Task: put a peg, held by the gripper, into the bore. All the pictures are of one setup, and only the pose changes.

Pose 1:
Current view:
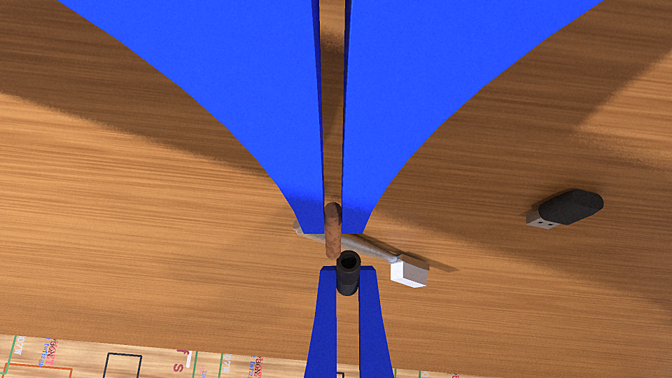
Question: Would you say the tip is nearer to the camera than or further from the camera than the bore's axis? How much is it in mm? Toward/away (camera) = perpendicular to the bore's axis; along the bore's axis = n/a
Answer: Further, 0.4 mm
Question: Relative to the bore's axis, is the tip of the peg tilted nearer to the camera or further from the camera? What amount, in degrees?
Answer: Further, 0.1°
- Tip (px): (333, 252)
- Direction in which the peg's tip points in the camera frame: [0.00, 0.44, 0.90]
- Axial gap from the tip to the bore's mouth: 7.2 mm

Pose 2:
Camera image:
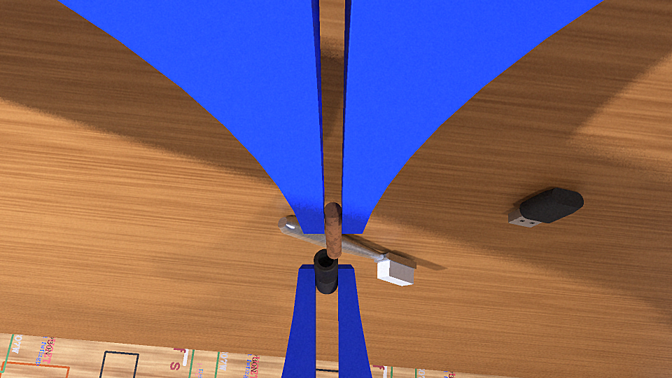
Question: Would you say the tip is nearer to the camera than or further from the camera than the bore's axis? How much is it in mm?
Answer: Nearer, 0.3 mm
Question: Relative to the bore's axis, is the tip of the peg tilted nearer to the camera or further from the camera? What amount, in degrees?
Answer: Further, 0.3°
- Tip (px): (334, 252)
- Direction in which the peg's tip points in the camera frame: [0.01, 0.44, 0.90]
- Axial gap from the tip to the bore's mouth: 8.2 mm

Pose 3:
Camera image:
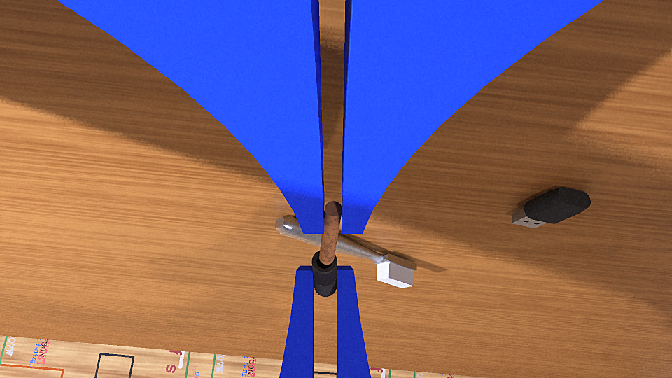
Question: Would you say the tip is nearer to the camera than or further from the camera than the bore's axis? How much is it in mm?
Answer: Further, 0.9 mm
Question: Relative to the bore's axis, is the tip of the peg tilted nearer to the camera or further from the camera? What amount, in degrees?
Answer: Nearer, 3.4°
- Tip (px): (326, 257)
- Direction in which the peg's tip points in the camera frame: [-0.06, 0.50, 0.86]
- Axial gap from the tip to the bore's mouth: 0.7 mm
